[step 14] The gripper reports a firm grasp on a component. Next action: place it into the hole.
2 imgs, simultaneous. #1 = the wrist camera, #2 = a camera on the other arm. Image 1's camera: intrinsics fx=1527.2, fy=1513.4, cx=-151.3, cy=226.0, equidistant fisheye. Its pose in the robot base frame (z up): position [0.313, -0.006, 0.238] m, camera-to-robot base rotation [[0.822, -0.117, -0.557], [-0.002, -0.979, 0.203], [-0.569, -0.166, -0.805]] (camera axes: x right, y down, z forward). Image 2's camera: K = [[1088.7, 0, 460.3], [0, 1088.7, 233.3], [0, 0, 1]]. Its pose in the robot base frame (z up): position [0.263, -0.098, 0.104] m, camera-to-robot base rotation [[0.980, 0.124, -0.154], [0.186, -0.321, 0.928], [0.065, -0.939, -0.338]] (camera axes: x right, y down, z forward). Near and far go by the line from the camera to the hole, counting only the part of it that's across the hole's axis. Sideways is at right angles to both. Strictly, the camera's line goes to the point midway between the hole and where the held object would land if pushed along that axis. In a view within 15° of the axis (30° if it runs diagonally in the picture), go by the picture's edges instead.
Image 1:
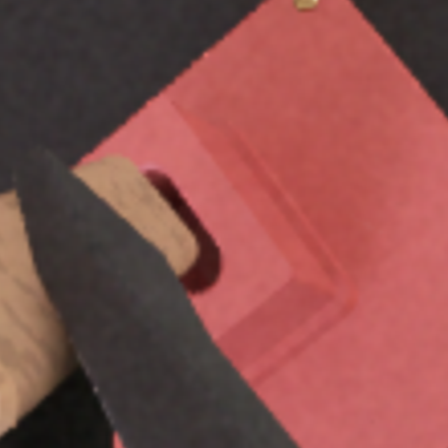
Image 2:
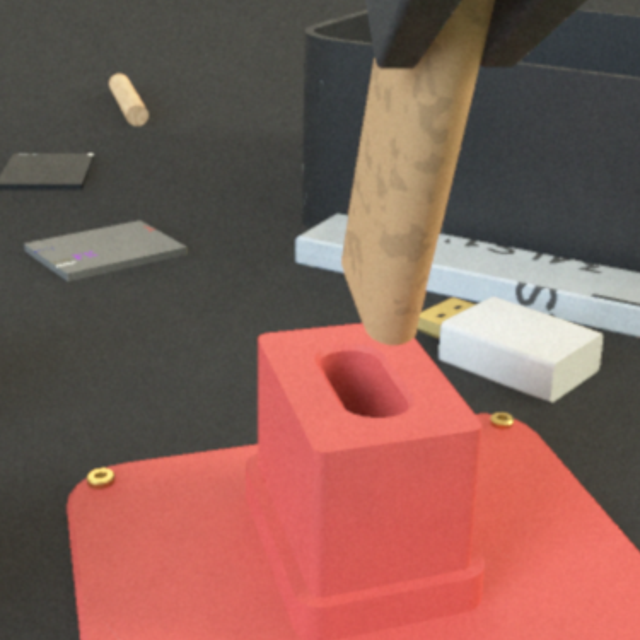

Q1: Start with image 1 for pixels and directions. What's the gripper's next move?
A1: Swing the component's tail end 10.4° up in the image and 18.4° away from the camera, pivoting on its tip. Shift the component 0.9 mm down in the image and 1.3 mm away from the camera. Then slide it straight in.
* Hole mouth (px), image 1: (169, 230)
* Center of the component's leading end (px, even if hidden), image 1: (145, 213)
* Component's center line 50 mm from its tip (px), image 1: (59, 264)
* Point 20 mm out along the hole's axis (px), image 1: (113, 206)
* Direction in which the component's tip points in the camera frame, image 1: [0.37, -0.12, 0.92]
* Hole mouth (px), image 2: (362, 378)
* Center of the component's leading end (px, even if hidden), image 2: (376, 300)
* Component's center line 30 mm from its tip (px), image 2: (411, 125)
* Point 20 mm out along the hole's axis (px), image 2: (367, 249)
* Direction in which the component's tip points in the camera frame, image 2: [-0.19, 0.75, 0.63]
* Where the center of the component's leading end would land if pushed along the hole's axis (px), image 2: (373, 379)
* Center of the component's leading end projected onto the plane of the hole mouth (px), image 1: (178, 227)
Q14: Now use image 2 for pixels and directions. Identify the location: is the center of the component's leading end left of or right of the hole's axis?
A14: Right
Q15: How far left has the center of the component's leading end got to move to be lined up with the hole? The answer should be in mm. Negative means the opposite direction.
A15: 1.5
